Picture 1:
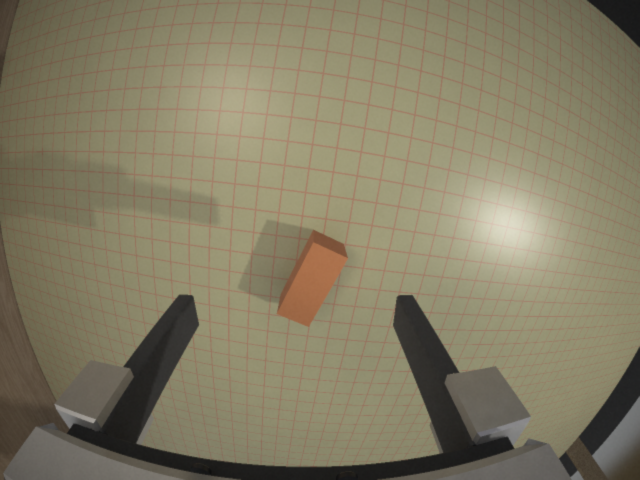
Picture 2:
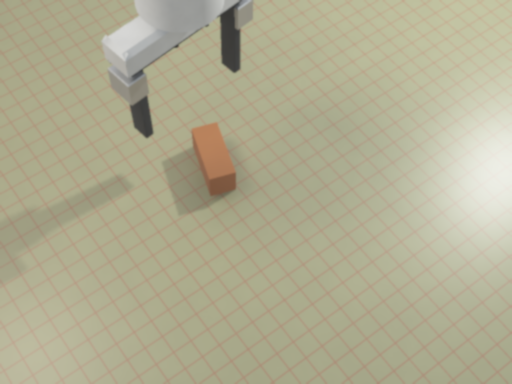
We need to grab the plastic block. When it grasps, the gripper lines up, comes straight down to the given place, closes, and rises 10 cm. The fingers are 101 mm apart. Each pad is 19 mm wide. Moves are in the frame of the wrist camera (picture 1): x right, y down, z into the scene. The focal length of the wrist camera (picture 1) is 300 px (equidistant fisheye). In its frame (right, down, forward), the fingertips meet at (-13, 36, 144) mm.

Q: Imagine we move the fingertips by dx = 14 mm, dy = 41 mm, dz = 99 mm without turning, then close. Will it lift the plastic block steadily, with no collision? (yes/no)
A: no

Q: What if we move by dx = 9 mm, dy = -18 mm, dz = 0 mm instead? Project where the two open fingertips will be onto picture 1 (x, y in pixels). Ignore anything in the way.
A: (211, 275) and (412, 274)

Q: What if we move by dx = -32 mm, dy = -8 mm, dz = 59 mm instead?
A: (188, 279) and (328, 281)

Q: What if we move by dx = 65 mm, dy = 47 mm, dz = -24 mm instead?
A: (323, 422) and (512, 395)

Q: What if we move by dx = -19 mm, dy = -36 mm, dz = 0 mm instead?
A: (163, 239) and (358, 238)

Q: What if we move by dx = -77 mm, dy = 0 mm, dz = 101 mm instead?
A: (164, 280) and (273, 282)

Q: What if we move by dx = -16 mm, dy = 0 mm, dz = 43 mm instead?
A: (200, 294) and (353, 295)

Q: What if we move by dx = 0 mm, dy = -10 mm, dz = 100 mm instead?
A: (243, 271) and (365, 270)
